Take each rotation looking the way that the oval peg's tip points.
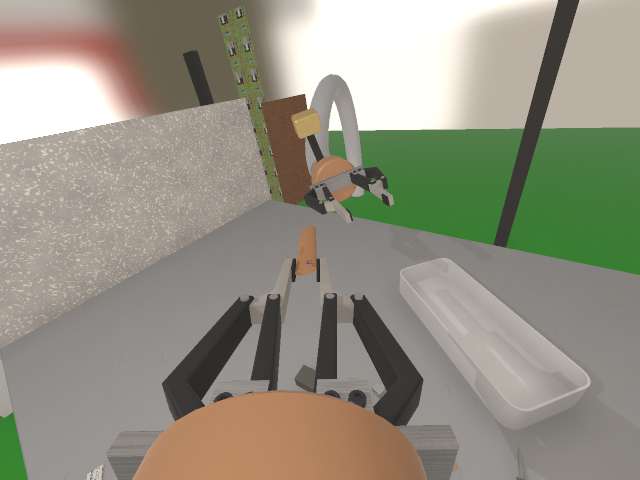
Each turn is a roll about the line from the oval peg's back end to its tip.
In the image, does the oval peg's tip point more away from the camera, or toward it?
Away

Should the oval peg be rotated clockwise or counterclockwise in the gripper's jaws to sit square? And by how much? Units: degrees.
Clockwise, 16°
